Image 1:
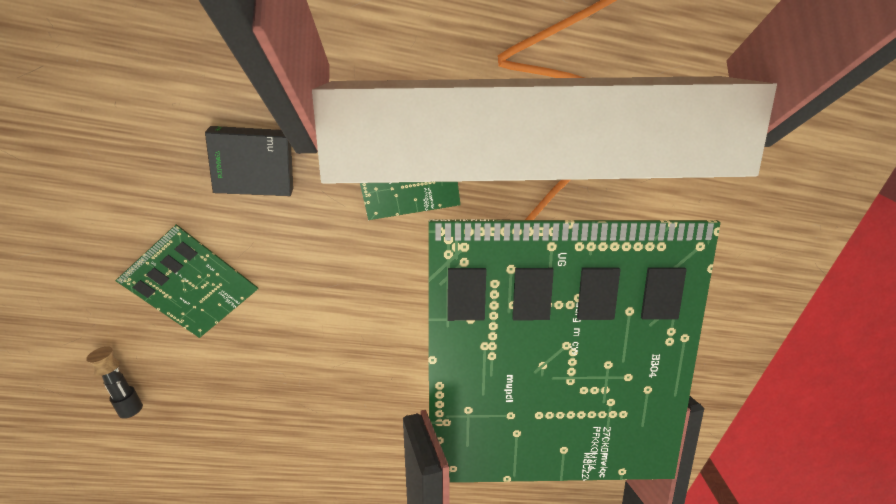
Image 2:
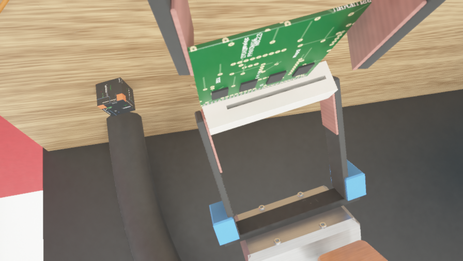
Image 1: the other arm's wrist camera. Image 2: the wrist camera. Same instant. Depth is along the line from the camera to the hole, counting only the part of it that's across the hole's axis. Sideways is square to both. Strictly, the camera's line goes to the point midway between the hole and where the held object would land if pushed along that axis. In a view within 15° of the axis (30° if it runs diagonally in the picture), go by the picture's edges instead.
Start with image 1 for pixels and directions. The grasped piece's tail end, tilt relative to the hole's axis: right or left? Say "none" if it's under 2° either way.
none
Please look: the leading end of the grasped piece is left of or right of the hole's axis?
right
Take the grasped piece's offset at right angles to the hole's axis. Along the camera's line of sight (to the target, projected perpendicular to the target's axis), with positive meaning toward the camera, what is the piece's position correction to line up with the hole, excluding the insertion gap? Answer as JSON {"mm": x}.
{"mm": 4.4}
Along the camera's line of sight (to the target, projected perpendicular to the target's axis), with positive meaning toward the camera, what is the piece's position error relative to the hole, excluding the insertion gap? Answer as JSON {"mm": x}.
{"mm": -4.4}
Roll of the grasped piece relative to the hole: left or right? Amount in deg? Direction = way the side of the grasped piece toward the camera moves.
right, 1°
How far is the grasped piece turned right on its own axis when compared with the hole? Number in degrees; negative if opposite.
1
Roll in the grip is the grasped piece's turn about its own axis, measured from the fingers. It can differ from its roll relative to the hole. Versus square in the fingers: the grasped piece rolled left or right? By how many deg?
left, 15°
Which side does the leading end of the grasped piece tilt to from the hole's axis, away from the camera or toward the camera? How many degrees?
away, 3°
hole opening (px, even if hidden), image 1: [508, 168]
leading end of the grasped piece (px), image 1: [575, 220]
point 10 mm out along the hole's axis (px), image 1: [507, 218]
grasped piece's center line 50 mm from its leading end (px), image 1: [556, 426]
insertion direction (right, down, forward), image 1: [-0.01, -0.93, -0.37]
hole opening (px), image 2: [276, 92]
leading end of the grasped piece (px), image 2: [254, 89]
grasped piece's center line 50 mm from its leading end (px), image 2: [273, 46]
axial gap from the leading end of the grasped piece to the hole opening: 11.3 mm
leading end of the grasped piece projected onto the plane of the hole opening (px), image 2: [252, 96]
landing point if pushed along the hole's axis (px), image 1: [579, 165]
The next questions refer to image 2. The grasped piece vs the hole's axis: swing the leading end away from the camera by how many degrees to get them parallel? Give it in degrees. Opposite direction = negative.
-1
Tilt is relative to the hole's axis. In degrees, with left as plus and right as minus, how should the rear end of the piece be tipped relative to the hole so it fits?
+3°
